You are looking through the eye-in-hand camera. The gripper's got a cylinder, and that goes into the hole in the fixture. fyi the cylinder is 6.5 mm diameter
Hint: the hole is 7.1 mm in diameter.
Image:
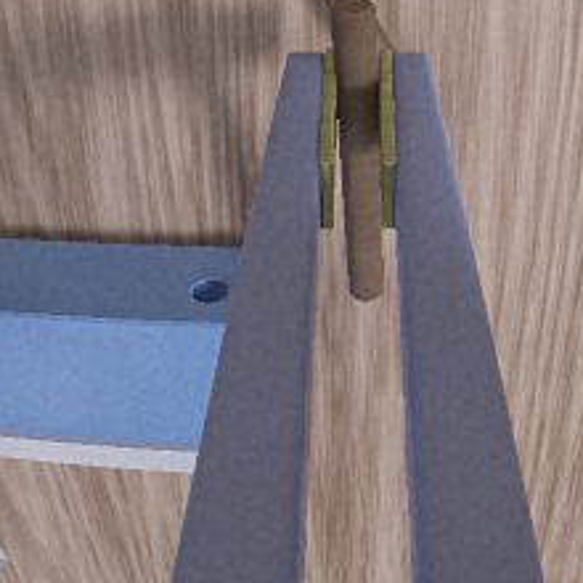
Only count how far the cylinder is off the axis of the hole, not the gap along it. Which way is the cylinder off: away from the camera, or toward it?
toward
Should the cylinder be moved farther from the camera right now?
Yes
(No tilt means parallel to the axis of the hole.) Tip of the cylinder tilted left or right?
Right
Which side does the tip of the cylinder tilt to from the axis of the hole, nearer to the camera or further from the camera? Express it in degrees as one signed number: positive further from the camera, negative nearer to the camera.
12
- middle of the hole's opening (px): x=209, y=290
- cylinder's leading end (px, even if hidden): x=366, y=290
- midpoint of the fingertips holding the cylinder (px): x=357, y=77
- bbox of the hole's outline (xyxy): [191, 279, 228, 302]
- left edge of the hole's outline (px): x=191, y=291
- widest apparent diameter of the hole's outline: 37 px
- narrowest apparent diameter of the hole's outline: 22 px
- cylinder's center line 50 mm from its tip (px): x=356, y=73
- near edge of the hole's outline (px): x=209, y=302
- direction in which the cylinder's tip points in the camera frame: [0.04, 0.81, 0.58]
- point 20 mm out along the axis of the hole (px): x=201, y=201
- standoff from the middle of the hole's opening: 2.2 mm
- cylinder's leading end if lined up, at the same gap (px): x=208, y=281
